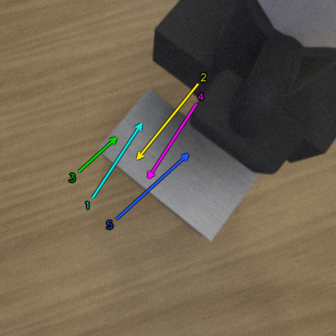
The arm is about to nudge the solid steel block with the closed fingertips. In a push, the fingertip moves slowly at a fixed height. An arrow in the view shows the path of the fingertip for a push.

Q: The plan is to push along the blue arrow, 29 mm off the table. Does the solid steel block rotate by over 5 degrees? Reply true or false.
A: false
